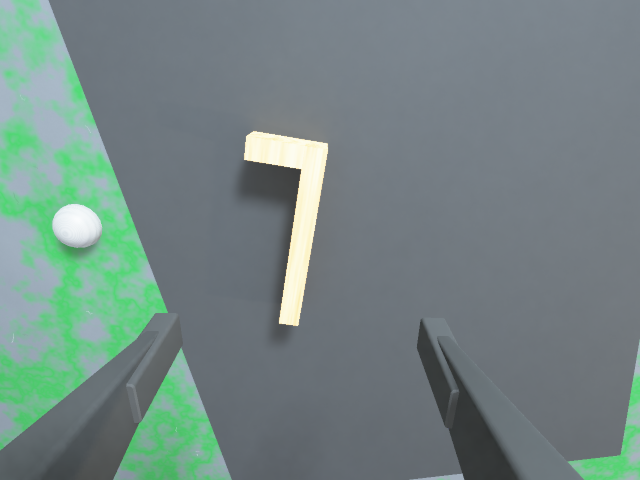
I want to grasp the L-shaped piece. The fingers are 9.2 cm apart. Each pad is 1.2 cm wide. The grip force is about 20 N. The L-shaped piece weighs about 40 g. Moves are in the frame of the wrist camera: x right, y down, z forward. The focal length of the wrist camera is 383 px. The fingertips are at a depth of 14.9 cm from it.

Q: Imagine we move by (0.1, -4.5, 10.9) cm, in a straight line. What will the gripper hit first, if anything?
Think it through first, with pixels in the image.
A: Path of the gripper's tip: (299, 331) to (309, 226)
Height above the table: 14.4 cm to 2.6 cm
Nothing is in the way.
Answer: Nothing

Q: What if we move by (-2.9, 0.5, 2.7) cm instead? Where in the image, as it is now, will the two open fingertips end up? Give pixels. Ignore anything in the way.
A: (139, 326) and (339, 329)

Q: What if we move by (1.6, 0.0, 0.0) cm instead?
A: (221, 329) and (458, 333)
